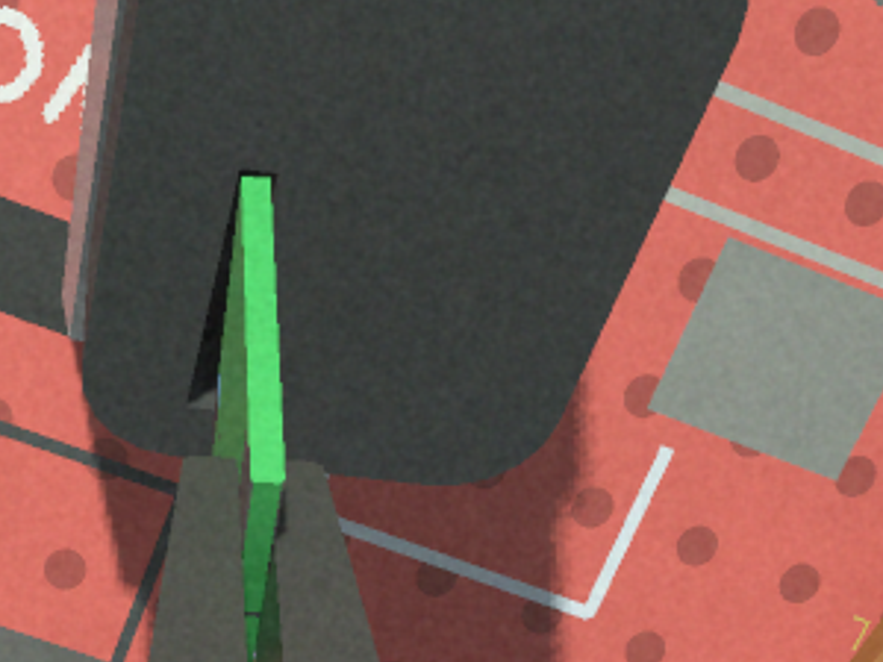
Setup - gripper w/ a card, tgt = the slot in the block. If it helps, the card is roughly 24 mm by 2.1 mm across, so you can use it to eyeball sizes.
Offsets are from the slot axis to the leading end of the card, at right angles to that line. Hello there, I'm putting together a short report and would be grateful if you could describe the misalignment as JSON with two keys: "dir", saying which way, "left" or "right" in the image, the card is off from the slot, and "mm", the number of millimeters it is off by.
{"dir": "right", "mm": 0.8}
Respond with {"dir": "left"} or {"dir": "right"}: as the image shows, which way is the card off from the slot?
{"dir": "right"}
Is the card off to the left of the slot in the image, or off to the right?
It's off to the right.
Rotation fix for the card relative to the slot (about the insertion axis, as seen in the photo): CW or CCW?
CW
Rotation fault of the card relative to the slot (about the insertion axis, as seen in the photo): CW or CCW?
CCW
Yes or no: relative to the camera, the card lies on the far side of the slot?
No
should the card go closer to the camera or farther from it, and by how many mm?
farther from the camera, 4.3 mm
